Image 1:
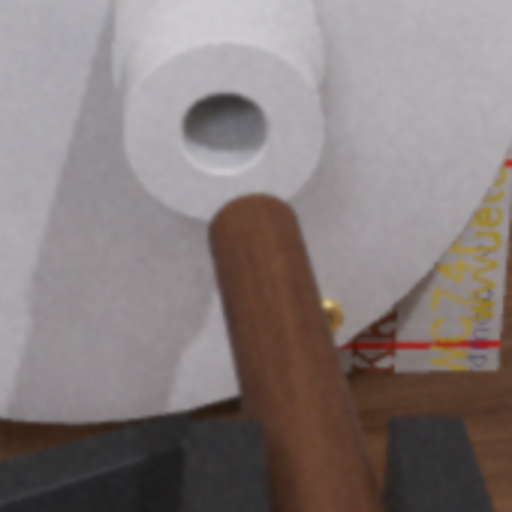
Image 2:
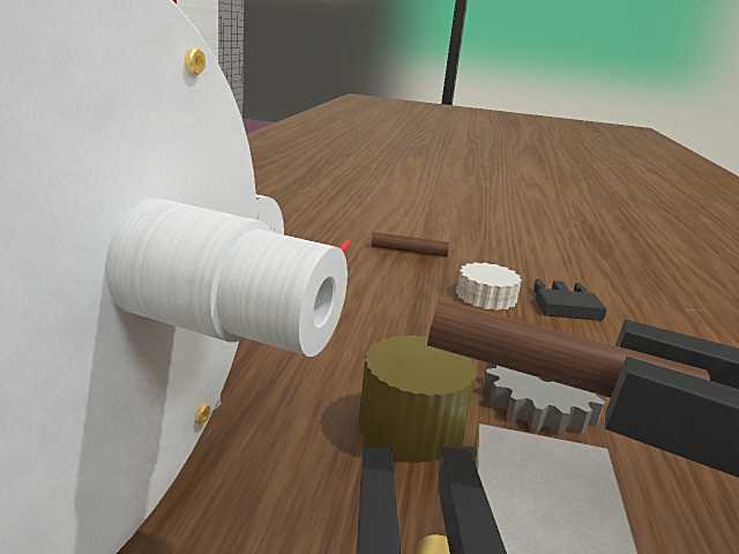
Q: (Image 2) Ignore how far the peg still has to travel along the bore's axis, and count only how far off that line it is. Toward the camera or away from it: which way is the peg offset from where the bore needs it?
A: Away
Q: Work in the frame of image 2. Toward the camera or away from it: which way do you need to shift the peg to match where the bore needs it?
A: Toward
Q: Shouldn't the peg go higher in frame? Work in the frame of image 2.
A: No
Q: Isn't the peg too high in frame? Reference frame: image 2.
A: Yes
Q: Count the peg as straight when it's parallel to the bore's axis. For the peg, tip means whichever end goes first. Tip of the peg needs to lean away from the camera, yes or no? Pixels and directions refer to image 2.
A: Yes
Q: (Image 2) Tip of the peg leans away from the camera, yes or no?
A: No
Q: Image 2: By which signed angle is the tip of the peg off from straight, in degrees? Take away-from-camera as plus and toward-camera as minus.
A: -6°
